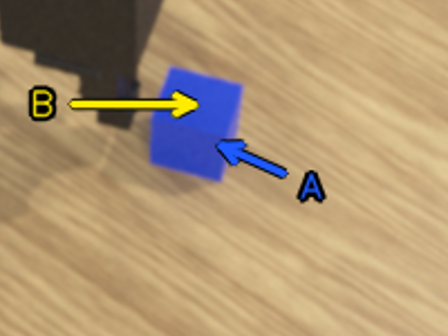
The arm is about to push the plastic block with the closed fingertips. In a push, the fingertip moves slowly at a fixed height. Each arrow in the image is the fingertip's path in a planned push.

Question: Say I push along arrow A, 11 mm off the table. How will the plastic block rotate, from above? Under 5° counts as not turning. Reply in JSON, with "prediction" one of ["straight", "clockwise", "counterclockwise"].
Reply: {"prediction": "straight"}
